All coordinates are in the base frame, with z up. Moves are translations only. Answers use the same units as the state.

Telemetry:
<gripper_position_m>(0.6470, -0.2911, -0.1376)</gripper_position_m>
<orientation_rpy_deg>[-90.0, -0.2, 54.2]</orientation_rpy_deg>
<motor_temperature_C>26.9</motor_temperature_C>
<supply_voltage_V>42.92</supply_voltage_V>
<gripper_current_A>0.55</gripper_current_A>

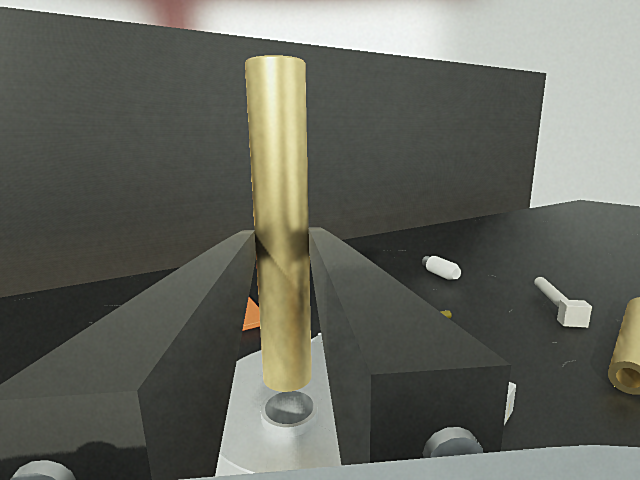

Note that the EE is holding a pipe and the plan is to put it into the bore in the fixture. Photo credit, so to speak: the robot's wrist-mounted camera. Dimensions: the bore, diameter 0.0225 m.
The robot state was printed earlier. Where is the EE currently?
(0.6470, -0.2911, -0.1376)
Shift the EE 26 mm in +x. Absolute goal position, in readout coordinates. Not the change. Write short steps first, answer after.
Now at (0.6470, -0.2911, -0.1376)
Move by (0.0260, 0.0000, 0.0000)
x: 0.6470 + 0.0260 = 0.6730
y: -0.2911 + 0.0000 = -0.2911
z: -0.1376 + 0.0000 = -0.1376
=> (0.6730, -0.2911, -0.1376)
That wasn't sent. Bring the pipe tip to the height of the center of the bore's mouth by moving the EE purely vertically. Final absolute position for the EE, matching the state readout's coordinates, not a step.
(0.6470, -0.2911, -0.1535)
